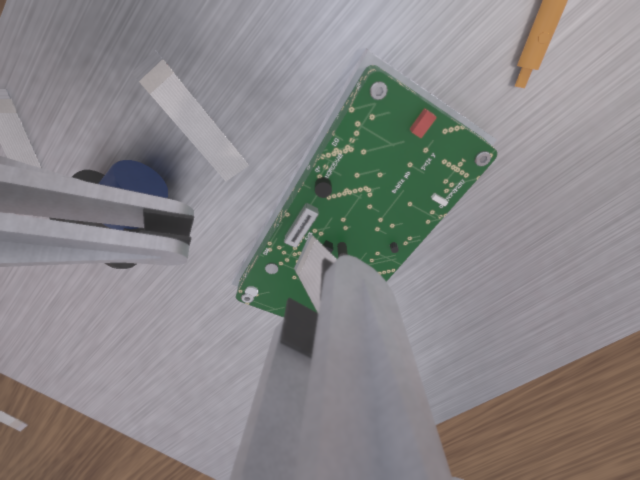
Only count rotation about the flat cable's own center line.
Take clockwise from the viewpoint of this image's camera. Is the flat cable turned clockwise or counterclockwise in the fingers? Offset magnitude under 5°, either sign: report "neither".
Counterclockwise
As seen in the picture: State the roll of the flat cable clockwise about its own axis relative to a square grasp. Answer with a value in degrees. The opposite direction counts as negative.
-8.2
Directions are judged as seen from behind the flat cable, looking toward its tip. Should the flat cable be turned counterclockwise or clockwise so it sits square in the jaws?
Clockwise
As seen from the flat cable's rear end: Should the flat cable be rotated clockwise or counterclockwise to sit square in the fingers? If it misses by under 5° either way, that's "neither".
Clockwise
